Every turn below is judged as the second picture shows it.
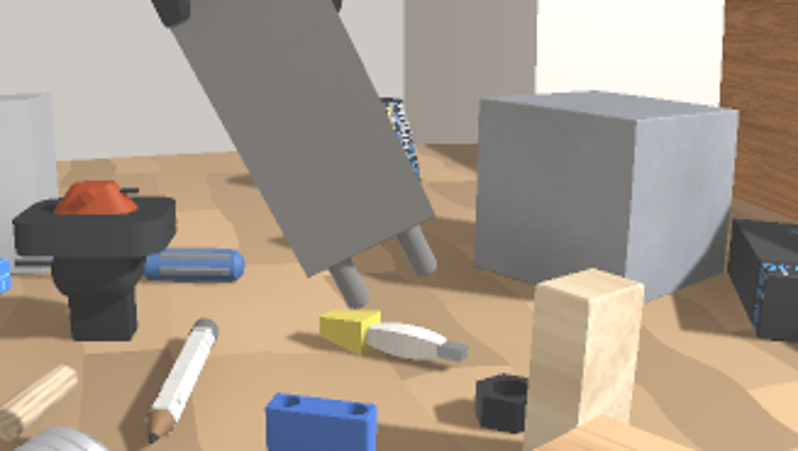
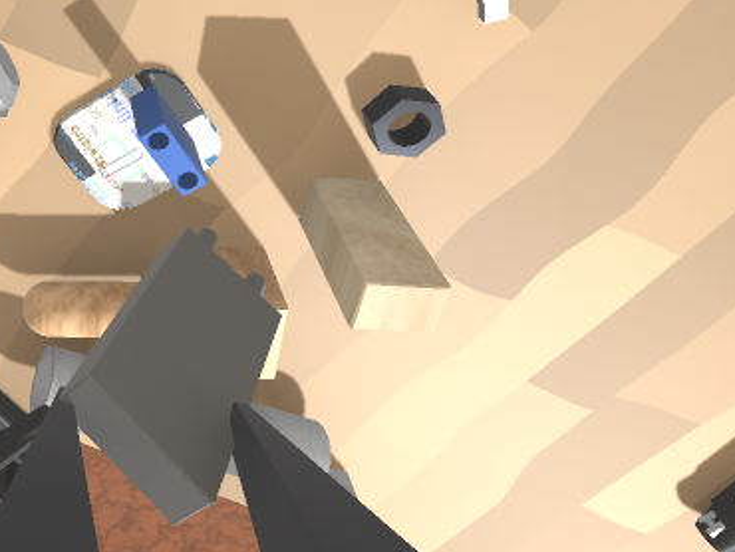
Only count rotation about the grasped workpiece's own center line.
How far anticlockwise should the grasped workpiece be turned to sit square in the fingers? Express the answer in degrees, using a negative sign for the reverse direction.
32

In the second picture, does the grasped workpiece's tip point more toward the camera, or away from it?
Away

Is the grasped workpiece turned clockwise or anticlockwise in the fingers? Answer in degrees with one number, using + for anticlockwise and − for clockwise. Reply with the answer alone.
-32
